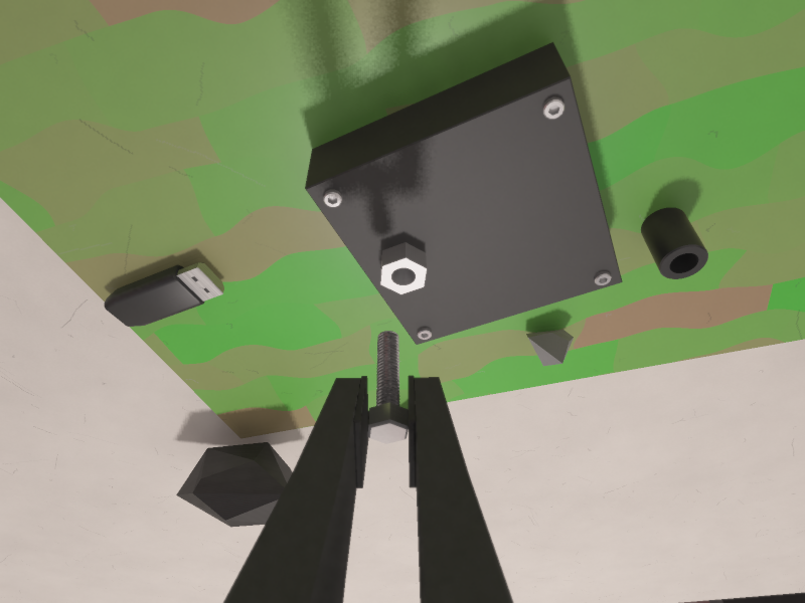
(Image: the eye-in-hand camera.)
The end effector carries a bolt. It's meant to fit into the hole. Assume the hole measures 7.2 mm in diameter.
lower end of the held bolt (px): [388, 336]
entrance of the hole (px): [403, 276]
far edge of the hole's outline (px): [403, 285]
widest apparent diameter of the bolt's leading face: 21 px
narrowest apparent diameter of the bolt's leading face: 14 px
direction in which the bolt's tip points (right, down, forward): [-0.01, -0.72, 0.69]
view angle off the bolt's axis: 49.9°
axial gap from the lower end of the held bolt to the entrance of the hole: 20 mm
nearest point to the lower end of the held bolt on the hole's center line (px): [404, 328]
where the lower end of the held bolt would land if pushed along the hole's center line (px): [388, 285]

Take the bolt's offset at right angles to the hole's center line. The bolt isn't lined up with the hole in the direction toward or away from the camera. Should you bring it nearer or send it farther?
Nearer

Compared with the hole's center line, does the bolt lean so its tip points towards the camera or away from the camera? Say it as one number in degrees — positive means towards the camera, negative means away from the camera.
0.0

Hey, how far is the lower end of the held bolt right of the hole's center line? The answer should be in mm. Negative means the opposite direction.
-4

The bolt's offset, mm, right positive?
-4 mm
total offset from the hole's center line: 6 mm
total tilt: 0.0°
